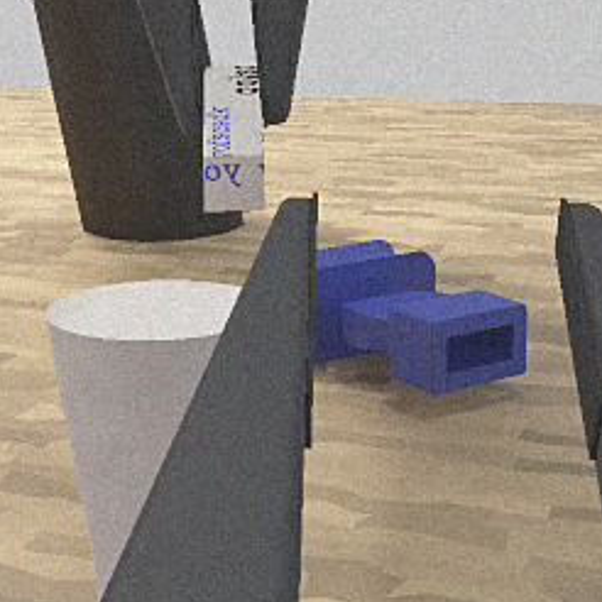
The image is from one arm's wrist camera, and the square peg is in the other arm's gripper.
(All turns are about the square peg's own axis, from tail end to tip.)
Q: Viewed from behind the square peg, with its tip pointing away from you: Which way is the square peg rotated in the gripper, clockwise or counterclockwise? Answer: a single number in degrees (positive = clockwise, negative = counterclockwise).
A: -5
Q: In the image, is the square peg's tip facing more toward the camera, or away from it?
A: Toward
